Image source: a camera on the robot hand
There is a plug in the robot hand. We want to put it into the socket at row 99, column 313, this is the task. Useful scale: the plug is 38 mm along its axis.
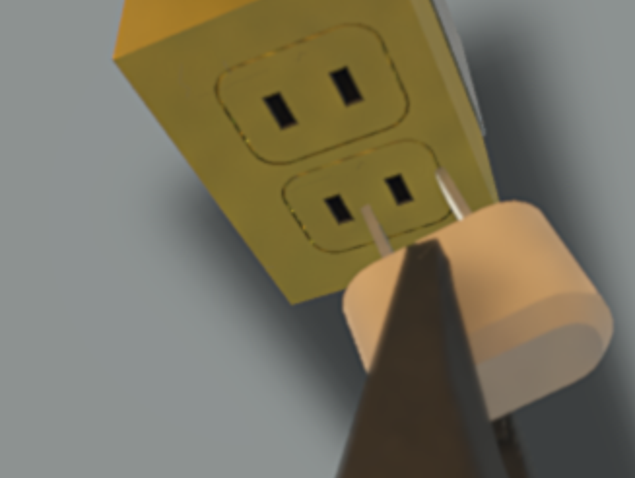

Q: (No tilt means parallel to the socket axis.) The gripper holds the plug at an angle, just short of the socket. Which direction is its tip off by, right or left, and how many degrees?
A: Left, 12.1 degrees
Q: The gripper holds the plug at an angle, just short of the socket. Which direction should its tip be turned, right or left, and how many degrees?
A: Right, 12.1 degrees
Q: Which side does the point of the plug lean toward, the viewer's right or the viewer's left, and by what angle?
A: The viewer's left, 12.1°
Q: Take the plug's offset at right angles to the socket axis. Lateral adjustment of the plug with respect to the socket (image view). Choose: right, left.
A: Left
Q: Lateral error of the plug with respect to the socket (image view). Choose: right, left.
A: Right
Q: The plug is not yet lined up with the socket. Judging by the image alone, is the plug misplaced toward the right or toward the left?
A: Toward the right
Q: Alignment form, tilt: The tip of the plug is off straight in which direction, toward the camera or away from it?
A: The tip is off straight by 5.9° away from the camera.
